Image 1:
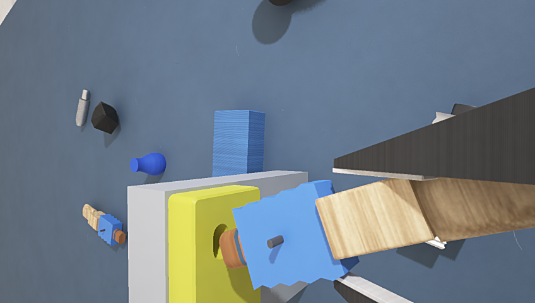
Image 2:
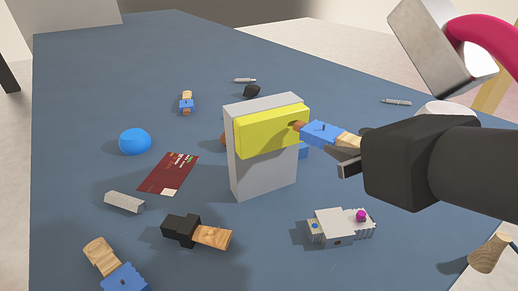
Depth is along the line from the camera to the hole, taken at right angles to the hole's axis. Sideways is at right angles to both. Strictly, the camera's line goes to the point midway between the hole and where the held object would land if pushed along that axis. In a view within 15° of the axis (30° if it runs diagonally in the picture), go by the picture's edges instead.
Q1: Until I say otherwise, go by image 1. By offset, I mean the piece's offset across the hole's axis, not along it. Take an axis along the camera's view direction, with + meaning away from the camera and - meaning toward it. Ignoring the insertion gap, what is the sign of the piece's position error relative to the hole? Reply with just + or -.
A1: -
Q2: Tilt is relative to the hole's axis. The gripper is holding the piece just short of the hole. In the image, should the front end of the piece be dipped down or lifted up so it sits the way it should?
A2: up
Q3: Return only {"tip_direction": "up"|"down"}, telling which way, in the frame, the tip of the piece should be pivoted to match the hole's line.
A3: {"tip_direction": "up"}
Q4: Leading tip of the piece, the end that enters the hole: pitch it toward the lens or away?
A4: Toward the lens
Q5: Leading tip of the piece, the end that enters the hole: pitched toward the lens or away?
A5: Away
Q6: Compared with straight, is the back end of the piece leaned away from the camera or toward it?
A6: Toward the camera
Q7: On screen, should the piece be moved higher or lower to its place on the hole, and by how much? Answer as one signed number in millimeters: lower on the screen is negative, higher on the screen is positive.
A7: +2.4 mm
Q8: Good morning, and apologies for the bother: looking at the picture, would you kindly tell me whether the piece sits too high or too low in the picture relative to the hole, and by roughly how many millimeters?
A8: Too low, by 2.4 mm
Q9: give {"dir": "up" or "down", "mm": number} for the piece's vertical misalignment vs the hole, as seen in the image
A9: {"dir": "down", "mm": 2.4}
